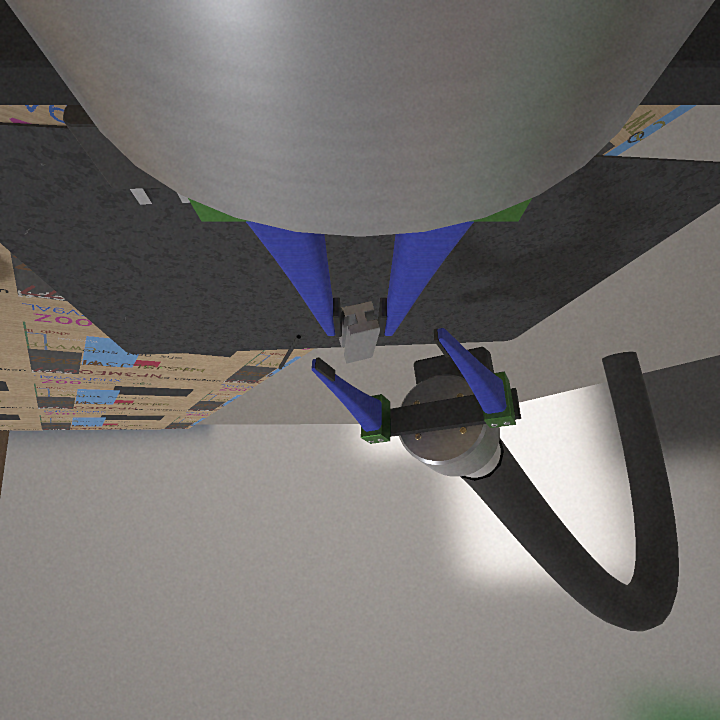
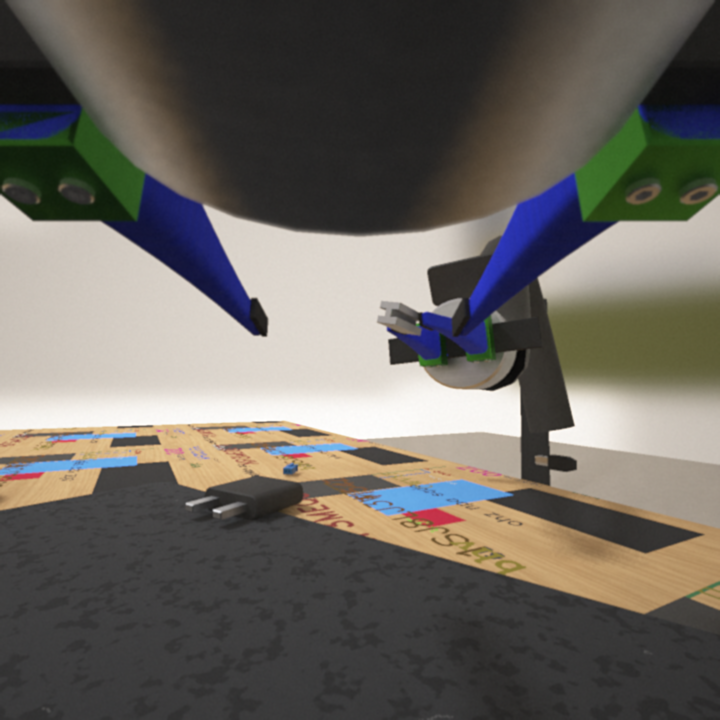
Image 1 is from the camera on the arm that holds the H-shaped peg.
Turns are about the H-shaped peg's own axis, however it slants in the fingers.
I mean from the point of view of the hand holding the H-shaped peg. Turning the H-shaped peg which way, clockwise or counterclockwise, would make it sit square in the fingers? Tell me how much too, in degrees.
Clockwise, 16 degrees
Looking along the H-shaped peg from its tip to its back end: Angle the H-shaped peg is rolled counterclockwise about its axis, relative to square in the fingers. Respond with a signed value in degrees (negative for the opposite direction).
-16
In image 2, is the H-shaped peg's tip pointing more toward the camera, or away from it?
Toward
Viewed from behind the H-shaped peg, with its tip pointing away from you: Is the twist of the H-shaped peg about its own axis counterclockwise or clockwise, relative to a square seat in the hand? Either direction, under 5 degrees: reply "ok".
Counterclockwise
